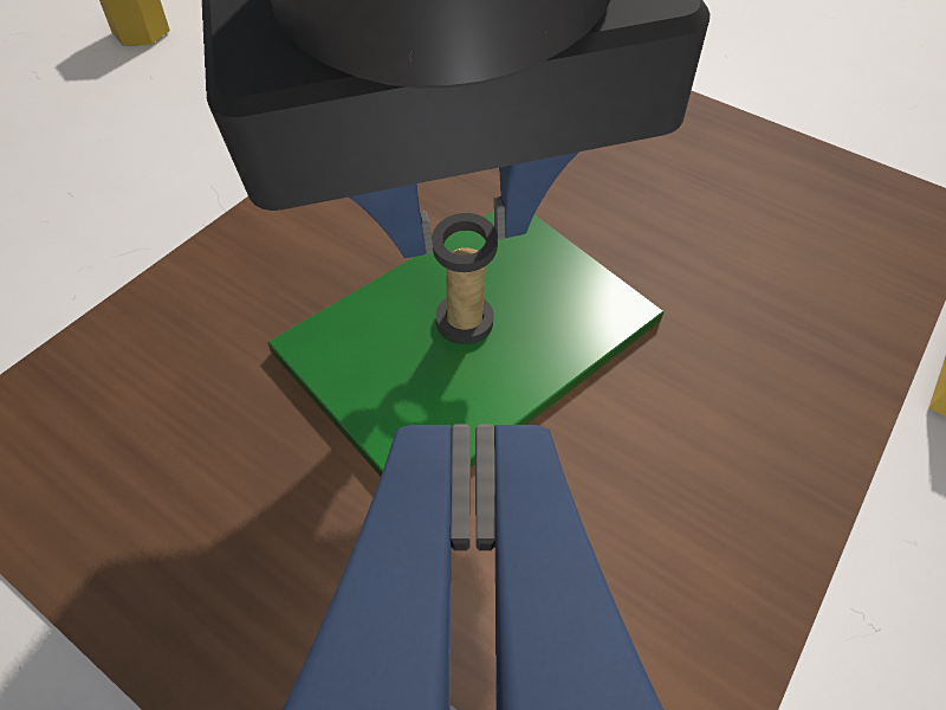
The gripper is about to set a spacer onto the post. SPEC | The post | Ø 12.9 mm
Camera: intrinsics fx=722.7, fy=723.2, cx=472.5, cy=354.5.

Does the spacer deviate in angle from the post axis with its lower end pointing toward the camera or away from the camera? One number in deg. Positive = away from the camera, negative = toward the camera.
6
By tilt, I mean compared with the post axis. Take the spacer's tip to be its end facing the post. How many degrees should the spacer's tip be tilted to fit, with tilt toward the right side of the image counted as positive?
-4°
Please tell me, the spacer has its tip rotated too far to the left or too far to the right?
Too far to the right.
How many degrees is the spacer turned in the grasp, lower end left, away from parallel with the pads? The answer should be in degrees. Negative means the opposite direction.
0
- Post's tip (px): (466, 257)
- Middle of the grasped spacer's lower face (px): (465, 247)
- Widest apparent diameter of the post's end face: 28 px
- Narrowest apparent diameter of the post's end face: 20 px
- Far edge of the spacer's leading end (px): (465, 222)
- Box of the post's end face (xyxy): [452, 247, 480, 268]
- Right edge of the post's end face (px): (480, 258)
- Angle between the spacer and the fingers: 0°
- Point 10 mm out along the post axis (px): (466, 235)
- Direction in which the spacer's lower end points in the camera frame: [0.04, 0.51, 0.86]
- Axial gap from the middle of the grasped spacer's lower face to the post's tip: 5.3 mm
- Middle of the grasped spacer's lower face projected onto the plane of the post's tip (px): (464, 258)
